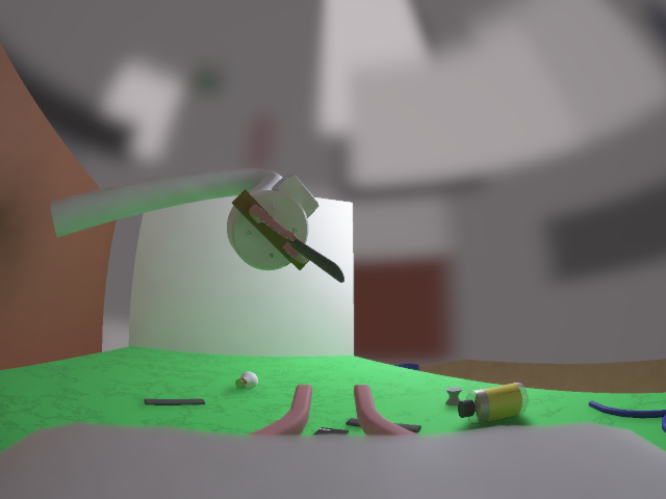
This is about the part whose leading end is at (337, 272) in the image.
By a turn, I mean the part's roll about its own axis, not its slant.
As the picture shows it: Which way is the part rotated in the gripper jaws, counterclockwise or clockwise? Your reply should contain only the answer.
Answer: Clockwise

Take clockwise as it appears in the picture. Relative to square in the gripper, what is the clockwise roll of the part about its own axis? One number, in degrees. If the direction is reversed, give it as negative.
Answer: 7

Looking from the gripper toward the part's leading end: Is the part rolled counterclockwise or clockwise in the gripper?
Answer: Counterclockwise

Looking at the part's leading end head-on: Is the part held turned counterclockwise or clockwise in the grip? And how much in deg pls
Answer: Clockwise, 7°
